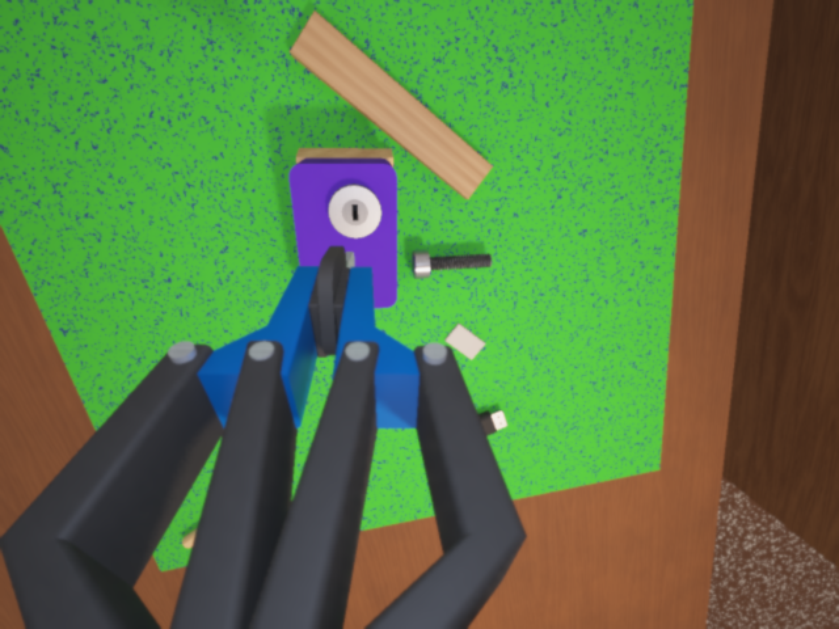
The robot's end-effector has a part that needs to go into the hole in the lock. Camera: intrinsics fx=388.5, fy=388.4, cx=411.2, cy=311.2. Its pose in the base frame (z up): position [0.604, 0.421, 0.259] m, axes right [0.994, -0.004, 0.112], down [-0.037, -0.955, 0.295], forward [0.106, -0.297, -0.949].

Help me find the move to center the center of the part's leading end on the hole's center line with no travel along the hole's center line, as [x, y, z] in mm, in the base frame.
[0.0, 0.2, 0.0]
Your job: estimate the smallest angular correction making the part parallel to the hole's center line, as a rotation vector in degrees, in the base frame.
[4, 5, 1]
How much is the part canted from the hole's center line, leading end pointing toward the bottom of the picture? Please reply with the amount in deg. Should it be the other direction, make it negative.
+4
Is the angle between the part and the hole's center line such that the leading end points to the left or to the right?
right
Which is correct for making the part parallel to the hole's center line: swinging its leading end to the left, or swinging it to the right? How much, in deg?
left, 5°
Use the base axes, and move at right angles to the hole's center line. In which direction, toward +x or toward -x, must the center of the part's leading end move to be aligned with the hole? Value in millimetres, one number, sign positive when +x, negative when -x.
0.0
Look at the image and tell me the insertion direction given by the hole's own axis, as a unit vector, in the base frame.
[0.00, 0.17, -0.99]
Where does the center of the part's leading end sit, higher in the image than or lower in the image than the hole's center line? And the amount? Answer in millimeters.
lower, 0.2 mm
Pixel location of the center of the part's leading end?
[351, 260]
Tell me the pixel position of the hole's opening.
[355, 212]
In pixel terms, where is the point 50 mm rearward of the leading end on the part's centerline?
[327, 317]
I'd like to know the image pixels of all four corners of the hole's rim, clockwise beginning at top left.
[351, 204], [357, 204], [358, 220], [352, 220]
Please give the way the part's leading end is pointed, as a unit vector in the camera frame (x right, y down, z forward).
[-0.03, -0.40, 0.92]
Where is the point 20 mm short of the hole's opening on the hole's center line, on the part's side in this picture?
[354, 221]
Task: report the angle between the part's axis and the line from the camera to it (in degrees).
17°
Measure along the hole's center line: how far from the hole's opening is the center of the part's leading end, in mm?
Unclear from nearly end-on: probably 66 to 88 mm. A look from the side would help.
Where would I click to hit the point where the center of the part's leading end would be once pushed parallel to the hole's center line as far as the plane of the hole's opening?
[355, 213]
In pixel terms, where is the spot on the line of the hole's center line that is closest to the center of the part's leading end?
[351, 259]
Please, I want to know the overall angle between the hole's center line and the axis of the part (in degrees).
6°
